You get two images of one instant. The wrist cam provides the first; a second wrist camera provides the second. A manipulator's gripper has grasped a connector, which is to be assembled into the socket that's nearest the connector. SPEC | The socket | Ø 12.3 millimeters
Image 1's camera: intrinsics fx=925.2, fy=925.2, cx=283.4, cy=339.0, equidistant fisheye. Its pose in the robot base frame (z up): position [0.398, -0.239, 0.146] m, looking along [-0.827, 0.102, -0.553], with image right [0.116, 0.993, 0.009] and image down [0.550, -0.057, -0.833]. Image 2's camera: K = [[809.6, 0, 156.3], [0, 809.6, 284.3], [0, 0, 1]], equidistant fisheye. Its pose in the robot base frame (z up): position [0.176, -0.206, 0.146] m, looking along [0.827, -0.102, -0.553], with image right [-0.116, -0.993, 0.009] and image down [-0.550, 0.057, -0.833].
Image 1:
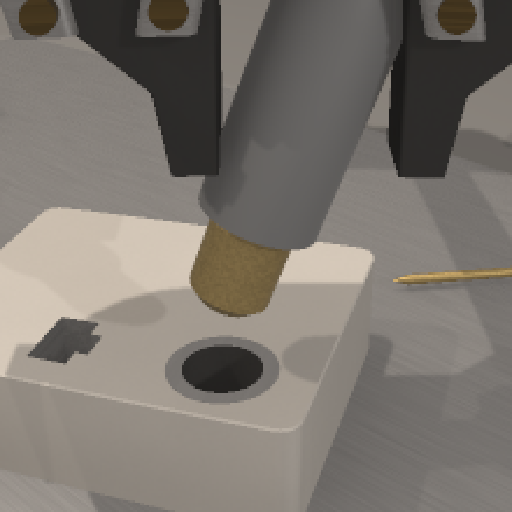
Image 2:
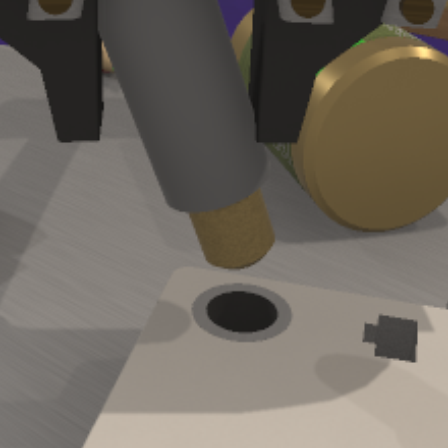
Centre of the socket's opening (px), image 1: (222, 368)
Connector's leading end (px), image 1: (225, 299)
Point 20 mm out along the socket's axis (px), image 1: (218, 249)
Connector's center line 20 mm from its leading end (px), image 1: (273, 177)
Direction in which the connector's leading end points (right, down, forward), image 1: [-0.35, 0.79, 0.51]
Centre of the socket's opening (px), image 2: (242, 311)
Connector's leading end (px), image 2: (242, 254)
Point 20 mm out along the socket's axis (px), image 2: (250, 207)
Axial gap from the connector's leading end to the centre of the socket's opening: 11.7 mm
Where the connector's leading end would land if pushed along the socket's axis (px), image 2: (238, 312)
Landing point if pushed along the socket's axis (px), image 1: (227, 366)
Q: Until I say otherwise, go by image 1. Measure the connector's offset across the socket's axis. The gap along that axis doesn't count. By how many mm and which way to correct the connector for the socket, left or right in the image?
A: 0.8 mm left
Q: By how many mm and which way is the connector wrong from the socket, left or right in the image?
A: 0.8 mm right
